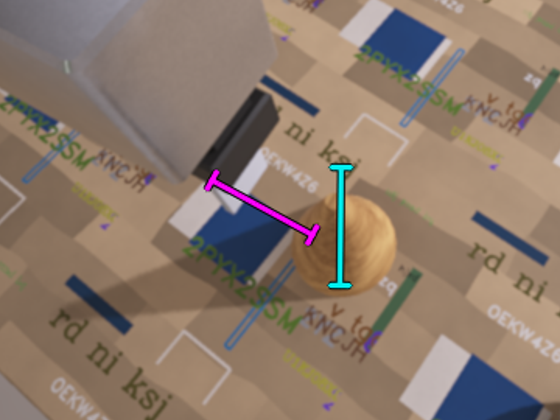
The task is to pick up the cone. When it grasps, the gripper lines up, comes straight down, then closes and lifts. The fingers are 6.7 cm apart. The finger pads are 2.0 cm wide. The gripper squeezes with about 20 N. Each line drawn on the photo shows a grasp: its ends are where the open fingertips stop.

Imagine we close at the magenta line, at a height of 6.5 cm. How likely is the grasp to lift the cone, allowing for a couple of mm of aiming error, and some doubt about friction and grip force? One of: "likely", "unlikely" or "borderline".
unlikely
